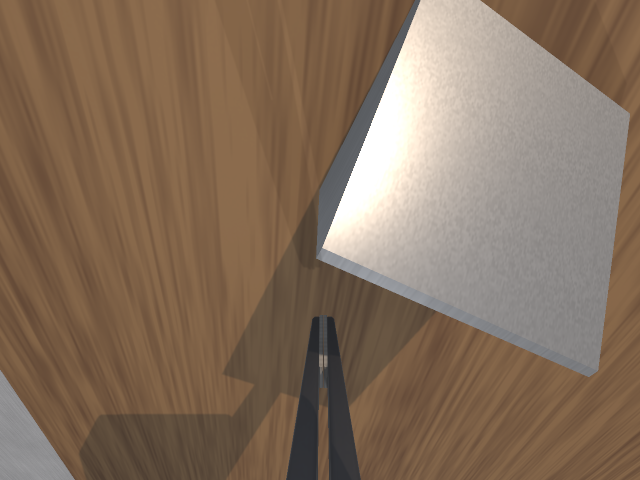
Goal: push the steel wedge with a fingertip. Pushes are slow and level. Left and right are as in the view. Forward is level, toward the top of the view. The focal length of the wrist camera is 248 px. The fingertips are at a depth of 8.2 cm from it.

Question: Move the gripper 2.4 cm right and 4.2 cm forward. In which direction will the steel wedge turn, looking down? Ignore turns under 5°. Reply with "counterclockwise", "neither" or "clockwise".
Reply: clockwise
